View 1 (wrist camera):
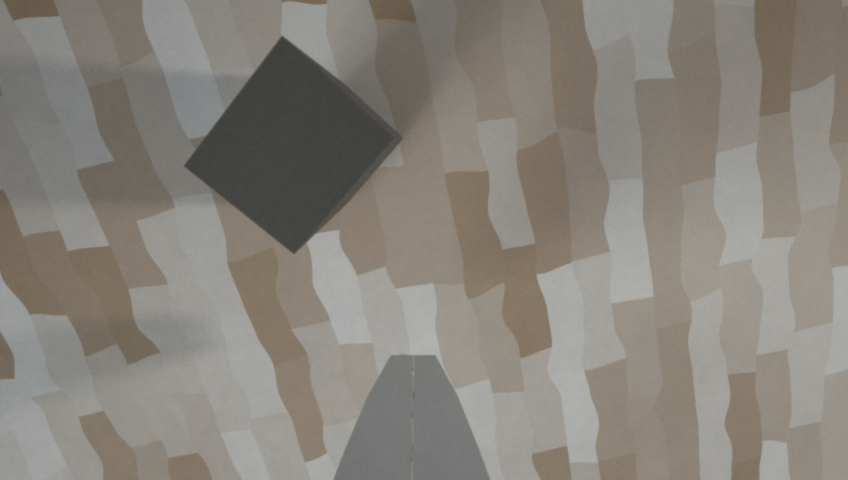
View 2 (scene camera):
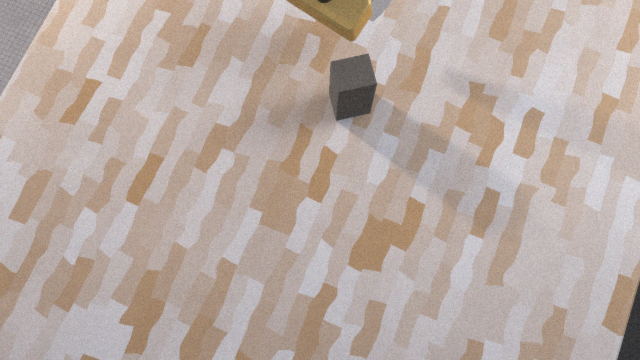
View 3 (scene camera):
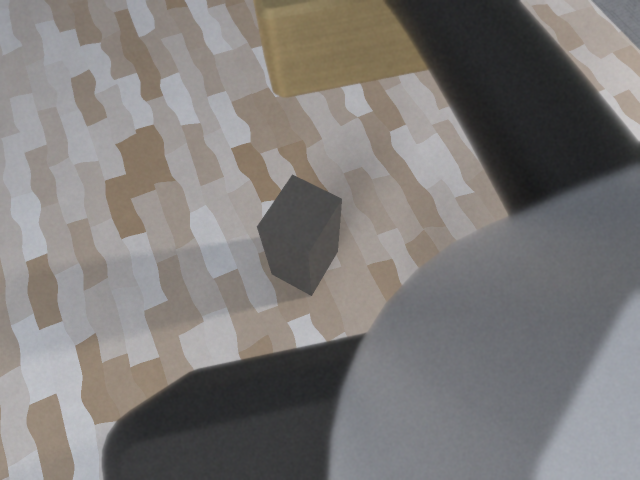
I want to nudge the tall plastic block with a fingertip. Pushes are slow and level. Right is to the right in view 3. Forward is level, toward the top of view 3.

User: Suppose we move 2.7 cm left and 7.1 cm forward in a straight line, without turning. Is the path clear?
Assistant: No.
